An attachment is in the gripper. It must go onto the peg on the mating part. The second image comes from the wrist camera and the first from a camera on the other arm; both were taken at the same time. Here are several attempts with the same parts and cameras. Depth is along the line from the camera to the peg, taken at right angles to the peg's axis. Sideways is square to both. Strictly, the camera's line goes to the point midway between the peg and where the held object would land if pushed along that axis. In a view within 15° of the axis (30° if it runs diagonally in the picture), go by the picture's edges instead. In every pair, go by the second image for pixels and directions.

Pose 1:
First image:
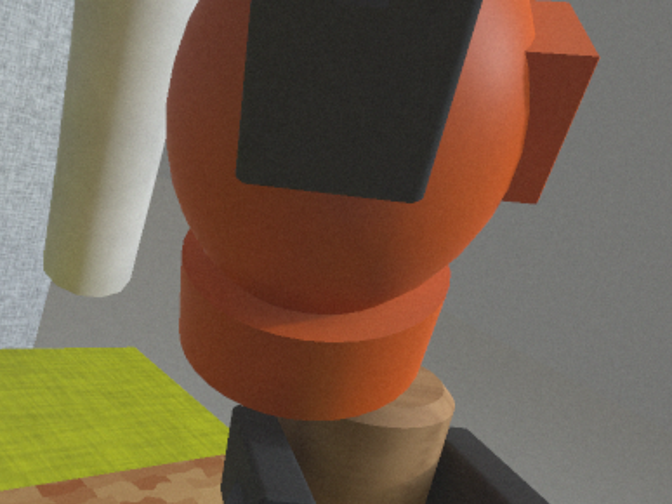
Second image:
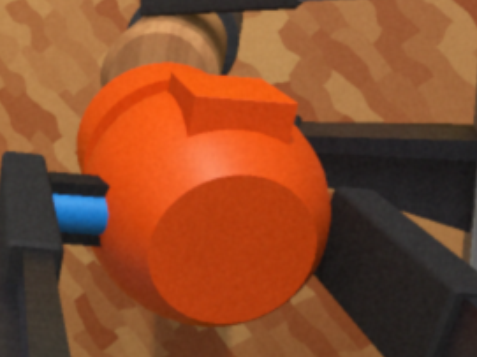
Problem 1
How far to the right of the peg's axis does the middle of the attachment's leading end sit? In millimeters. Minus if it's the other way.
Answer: 1.9
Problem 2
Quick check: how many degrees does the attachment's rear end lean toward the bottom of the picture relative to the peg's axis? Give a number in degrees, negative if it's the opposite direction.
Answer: 2
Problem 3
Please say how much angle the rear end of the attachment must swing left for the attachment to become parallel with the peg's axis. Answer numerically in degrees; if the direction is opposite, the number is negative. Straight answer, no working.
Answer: 19
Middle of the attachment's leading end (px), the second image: (158, 143)
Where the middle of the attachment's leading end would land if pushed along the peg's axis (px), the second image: (161, 136)

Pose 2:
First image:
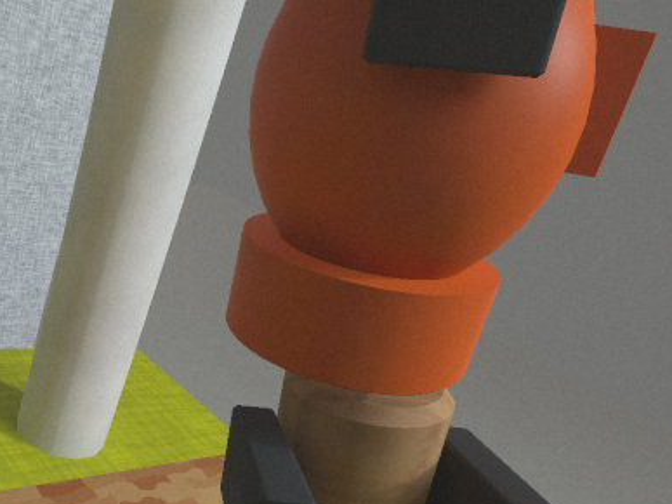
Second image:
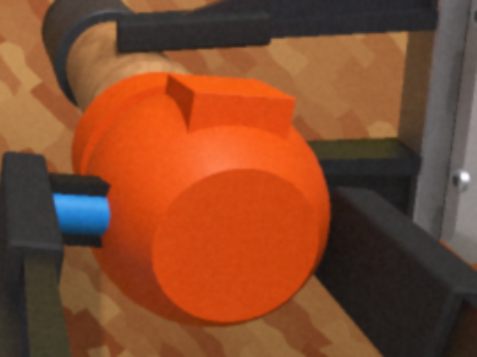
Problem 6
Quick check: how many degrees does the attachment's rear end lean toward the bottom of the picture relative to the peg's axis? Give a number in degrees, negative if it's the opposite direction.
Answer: -3
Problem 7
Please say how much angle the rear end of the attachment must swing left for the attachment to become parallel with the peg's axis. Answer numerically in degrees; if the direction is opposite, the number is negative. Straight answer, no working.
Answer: 2
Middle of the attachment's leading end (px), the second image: (152, 152)
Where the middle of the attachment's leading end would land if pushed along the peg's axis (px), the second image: (147, 144)

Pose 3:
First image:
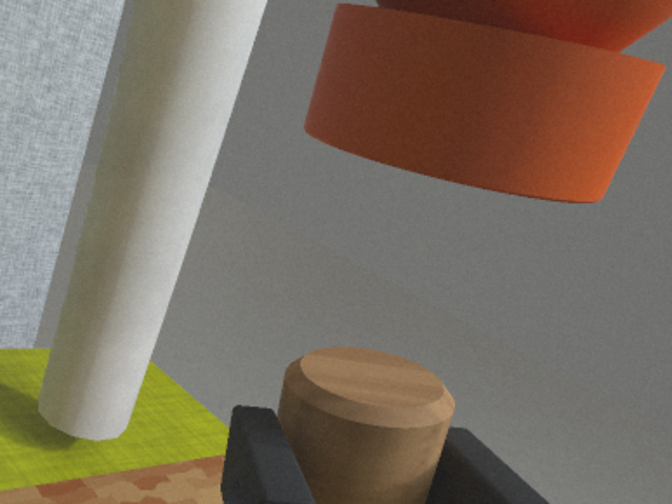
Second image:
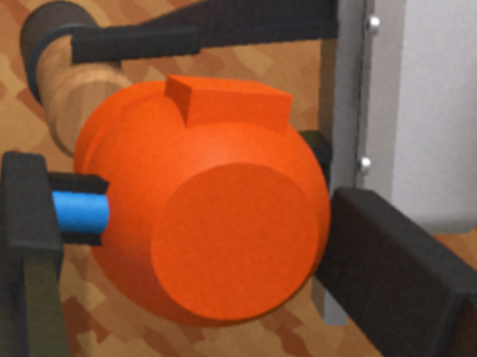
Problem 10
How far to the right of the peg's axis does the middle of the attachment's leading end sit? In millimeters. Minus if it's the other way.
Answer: 6.7
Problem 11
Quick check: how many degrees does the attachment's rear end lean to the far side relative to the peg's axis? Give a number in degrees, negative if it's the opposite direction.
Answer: -5
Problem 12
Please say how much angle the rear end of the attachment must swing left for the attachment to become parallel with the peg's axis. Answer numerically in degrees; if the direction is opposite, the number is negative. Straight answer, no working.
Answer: 4
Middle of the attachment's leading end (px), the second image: (154, 161)
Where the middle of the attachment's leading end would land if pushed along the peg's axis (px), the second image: (127, 118)

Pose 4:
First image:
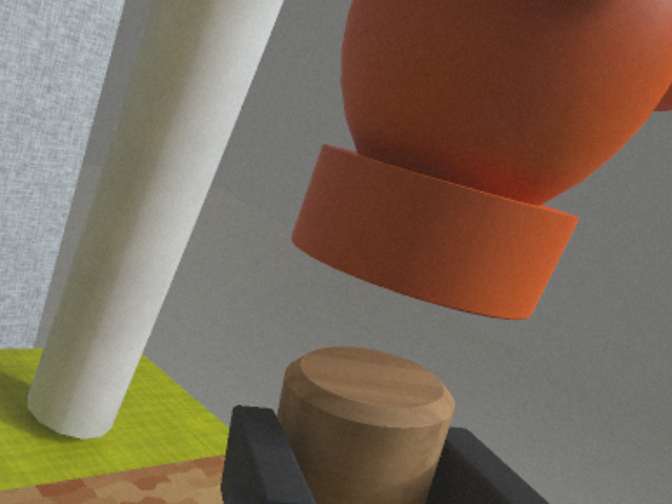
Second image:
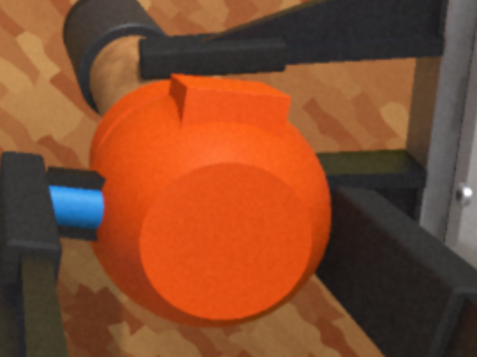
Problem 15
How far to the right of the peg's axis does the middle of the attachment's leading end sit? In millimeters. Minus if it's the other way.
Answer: -1.6
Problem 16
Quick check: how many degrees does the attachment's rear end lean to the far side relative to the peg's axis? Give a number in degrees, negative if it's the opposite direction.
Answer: -10
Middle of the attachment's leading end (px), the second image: (171, 161)
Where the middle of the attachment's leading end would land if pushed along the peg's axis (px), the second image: (156, 135)

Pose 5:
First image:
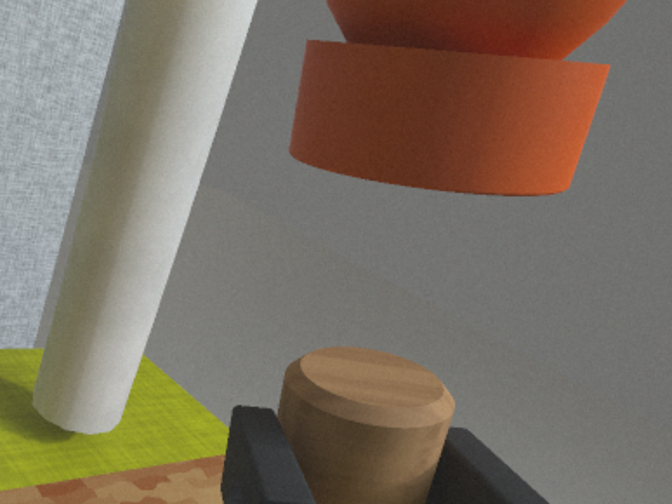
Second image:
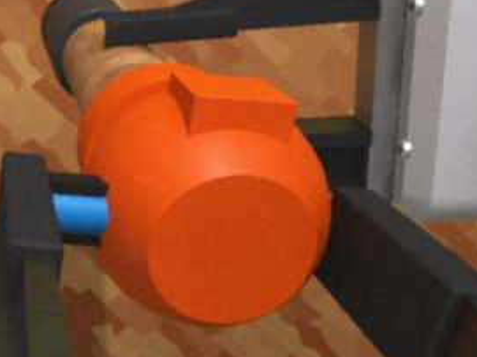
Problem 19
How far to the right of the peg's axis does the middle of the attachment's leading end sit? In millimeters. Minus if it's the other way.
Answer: 0.0
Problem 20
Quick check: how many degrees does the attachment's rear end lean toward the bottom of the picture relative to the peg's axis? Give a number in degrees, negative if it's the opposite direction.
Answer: 0
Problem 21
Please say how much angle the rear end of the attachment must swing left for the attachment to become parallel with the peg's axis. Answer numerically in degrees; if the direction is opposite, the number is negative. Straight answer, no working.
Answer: 0
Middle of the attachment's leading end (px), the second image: (158, 143)
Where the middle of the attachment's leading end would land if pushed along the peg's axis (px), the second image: (132, 104)

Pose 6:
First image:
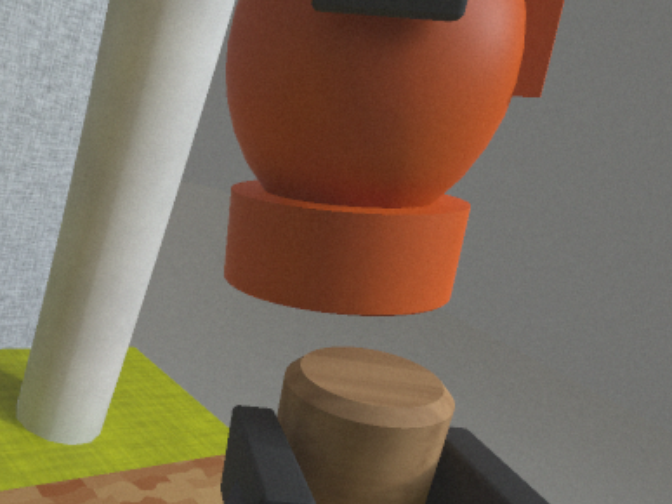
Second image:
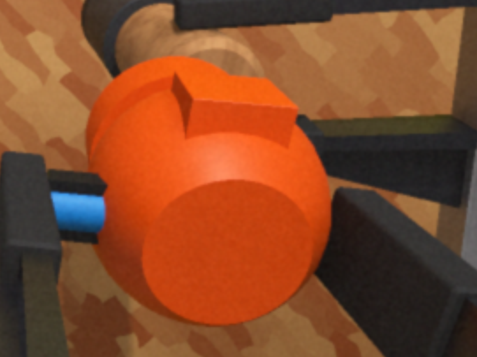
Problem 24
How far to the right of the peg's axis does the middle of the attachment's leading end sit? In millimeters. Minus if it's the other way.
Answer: -10.8
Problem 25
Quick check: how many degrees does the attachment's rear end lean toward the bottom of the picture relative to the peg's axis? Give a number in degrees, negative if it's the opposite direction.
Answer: 2
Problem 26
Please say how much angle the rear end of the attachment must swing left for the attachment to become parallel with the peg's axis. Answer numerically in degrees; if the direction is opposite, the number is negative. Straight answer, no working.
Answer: -3
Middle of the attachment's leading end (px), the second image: (168, 136)
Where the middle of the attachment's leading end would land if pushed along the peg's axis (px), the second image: (157, 122)
